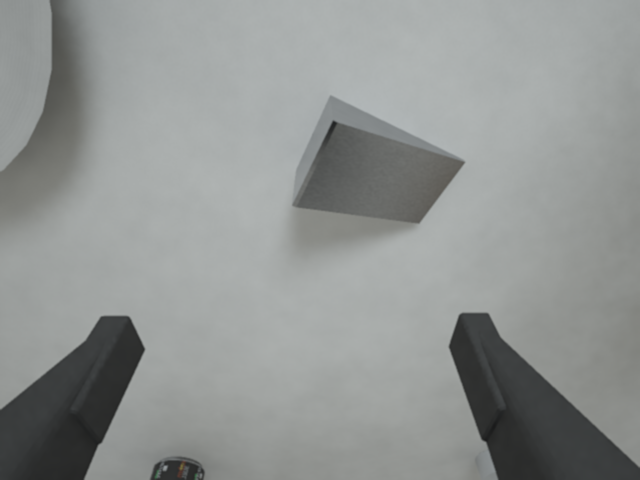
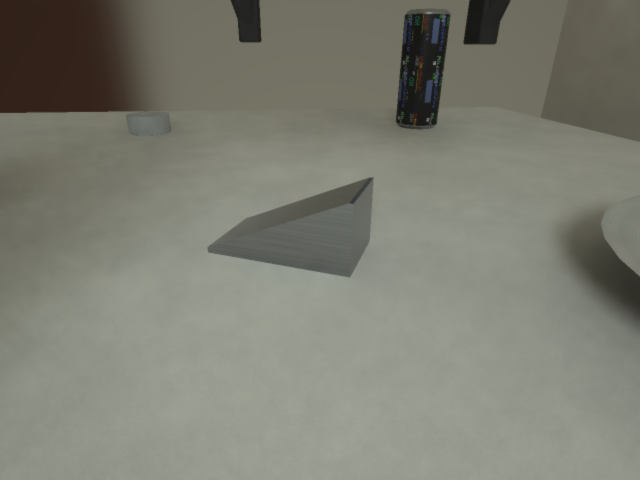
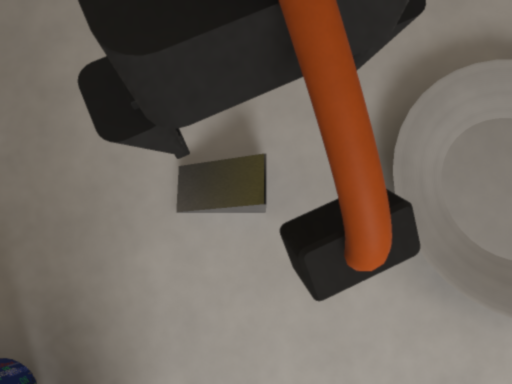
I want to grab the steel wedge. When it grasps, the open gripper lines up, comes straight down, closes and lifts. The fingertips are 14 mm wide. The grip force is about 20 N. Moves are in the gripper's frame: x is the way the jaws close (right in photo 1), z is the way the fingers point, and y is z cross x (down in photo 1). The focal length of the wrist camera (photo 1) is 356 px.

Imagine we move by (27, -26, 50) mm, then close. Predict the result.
The fingers miss it, and close on air.

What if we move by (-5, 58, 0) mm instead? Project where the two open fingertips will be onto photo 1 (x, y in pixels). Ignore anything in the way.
(170, 427) and (409, 425)

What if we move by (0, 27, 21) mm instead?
(181, 335) and (422, 333)

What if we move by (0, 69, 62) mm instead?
(222, 324) and (392, 322)

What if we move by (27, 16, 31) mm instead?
(249, 296) and (488, 294)

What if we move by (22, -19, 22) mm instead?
(218, 239) and (514, 237)

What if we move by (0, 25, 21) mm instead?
(180, 331) and (423, 329)
